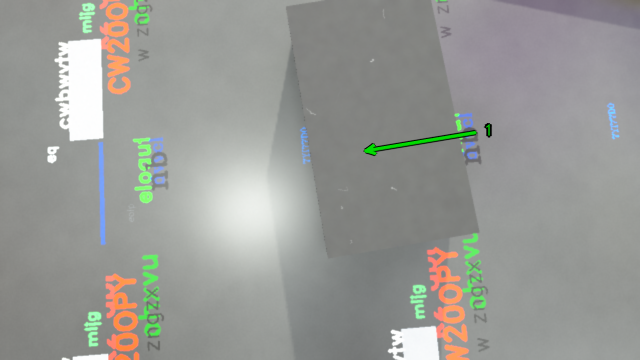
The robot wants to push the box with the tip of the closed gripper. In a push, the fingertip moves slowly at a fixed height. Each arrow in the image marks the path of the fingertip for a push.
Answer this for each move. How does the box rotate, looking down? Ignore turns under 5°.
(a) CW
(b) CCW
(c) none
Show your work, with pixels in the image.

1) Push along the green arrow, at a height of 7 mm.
Center of mass: [373, 125]
Path: [474, 132] to [366, 150]
Looking along the push, its line passes 11 mm left of the center of mass.
Pushing on the left turns it clockwise.
Answer: a
